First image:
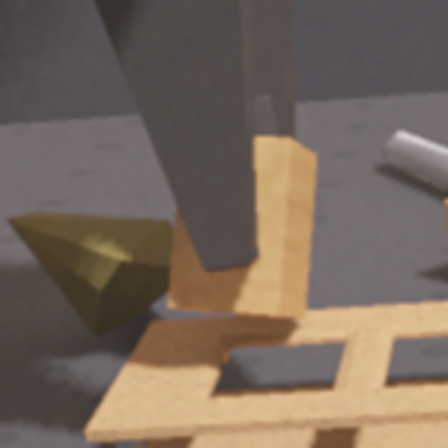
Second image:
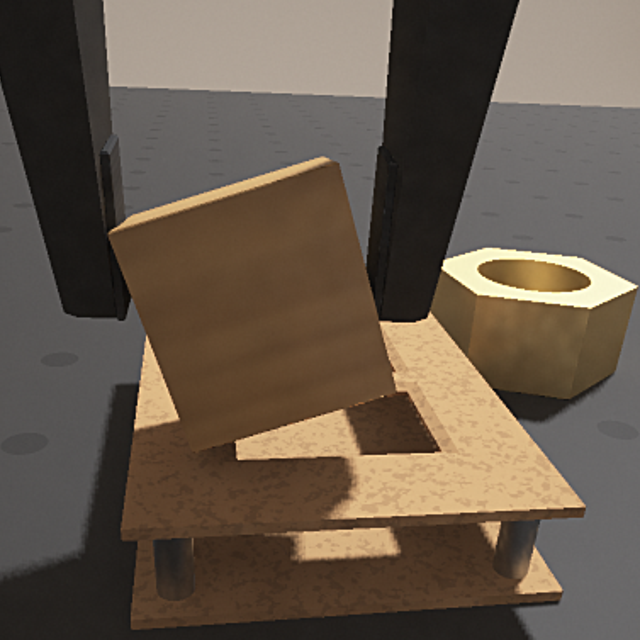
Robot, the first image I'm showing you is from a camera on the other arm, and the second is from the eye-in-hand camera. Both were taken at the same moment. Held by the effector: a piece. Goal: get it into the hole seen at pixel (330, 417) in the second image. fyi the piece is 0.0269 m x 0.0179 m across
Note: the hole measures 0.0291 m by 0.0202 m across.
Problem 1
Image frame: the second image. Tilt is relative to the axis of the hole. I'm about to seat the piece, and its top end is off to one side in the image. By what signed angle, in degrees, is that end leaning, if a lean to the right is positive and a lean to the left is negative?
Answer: -19°

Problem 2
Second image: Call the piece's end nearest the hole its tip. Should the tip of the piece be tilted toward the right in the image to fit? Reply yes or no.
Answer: no

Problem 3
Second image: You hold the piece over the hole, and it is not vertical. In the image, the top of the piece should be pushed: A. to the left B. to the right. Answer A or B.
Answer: B

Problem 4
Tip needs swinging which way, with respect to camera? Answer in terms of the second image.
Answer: Away from the camera.

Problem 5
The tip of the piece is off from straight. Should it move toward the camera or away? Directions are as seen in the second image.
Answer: away

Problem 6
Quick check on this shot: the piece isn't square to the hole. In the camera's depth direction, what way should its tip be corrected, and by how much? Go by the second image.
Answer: Away from the camera, 5°

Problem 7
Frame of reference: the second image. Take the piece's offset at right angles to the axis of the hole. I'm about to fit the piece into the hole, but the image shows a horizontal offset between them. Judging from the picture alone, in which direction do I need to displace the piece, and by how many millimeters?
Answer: Right, 6 mm.

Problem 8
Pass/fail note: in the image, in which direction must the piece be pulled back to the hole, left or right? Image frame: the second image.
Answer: Right

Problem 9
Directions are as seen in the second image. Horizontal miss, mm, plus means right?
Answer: -6 mm

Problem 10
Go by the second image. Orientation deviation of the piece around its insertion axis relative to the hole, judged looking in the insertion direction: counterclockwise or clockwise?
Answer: clockwise

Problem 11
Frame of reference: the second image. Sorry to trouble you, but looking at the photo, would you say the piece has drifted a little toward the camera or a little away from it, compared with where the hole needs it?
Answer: toward

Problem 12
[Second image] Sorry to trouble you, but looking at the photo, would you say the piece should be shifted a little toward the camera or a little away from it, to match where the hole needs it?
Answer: away
